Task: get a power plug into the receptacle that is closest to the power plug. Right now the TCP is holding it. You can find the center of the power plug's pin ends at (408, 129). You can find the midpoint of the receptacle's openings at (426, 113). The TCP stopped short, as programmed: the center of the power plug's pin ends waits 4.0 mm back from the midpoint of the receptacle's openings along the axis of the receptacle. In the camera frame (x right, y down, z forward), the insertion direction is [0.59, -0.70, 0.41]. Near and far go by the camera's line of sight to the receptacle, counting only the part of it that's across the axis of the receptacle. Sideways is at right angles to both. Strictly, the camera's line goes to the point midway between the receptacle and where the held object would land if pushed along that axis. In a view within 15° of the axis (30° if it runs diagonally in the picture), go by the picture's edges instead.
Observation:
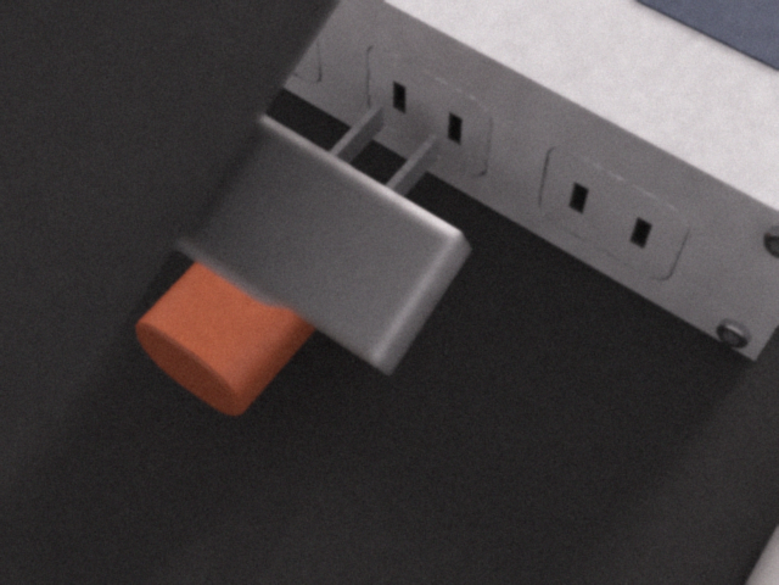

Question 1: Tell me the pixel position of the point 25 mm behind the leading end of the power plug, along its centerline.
(326, 218)
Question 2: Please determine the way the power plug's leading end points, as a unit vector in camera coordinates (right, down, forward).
[0.59, -0.70, 0.41]
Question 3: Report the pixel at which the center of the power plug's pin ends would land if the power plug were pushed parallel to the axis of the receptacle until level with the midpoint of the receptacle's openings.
(420, 115)
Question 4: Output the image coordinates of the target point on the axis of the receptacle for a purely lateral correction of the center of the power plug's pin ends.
(414, 126)
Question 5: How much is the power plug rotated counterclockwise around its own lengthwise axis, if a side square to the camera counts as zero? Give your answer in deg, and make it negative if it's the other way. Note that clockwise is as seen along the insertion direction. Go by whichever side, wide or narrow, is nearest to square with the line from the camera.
25
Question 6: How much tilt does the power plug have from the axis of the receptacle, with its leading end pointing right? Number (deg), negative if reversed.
0
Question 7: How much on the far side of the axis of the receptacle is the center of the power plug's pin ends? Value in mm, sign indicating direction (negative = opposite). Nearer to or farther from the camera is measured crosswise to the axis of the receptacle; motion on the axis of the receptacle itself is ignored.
2.1
